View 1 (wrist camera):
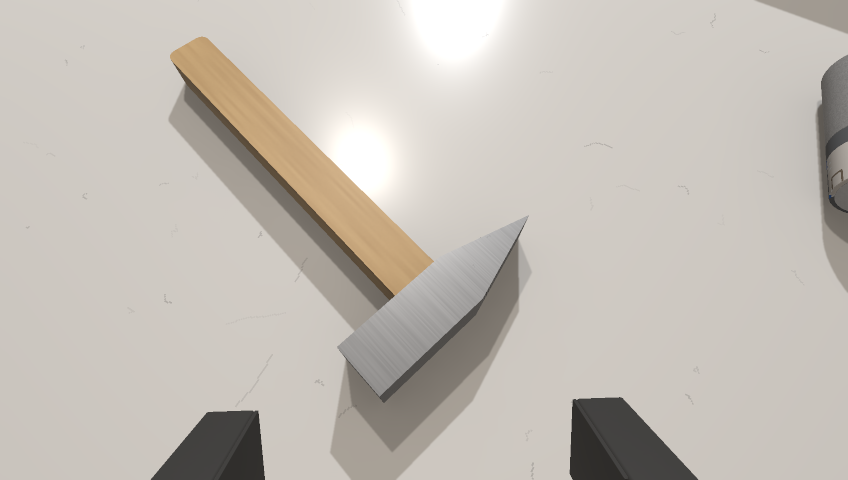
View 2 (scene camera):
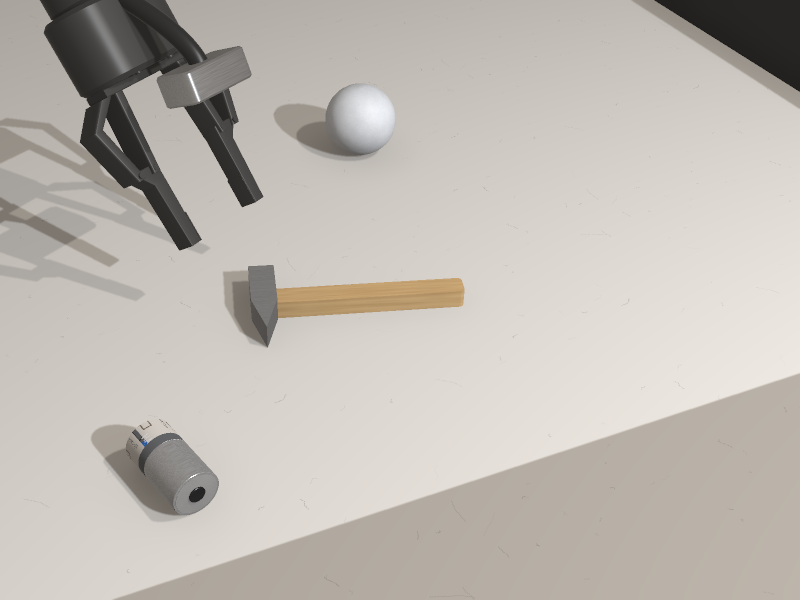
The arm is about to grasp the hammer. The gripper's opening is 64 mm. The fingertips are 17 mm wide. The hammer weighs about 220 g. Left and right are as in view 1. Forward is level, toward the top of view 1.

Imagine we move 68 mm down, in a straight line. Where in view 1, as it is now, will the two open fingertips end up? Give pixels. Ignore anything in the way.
(322, 450) and (512, 443)

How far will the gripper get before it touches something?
About 57 mm

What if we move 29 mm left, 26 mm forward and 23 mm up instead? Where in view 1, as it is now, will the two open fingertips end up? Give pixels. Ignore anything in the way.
(82, 292) and (432, 282)

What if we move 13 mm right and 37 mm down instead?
(349, 449) and (578, 441)
